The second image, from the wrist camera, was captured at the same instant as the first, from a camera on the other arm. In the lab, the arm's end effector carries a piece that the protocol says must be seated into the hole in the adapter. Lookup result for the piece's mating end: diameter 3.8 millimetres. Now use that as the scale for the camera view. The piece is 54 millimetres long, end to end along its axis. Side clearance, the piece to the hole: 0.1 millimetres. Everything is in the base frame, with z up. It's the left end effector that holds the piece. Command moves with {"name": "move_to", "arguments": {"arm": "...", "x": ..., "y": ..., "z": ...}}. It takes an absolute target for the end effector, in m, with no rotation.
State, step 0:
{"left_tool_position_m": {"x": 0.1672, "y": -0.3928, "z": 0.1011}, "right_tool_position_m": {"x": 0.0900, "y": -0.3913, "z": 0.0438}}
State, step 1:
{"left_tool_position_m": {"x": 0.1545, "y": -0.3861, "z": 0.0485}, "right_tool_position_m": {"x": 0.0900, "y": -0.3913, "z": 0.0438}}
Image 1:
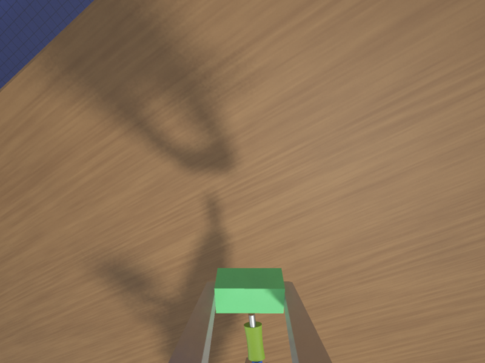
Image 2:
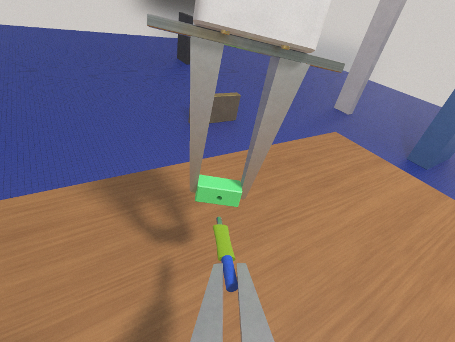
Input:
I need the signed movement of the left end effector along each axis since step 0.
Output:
{"x": -0.0127, "y": 0.0067, "z": -0.0526}
